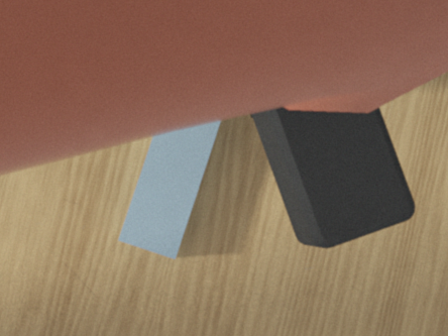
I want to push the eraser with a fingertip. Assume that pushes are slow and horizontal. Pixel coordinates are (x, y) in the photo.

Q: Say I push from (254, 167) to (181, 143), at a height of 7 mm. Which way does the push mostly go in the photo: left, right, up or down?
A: left

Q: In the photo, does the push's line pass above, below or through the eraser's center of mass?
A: Above it

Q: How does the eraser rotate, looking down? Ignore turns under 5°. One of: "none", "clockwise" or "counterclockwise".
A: counterclockwise
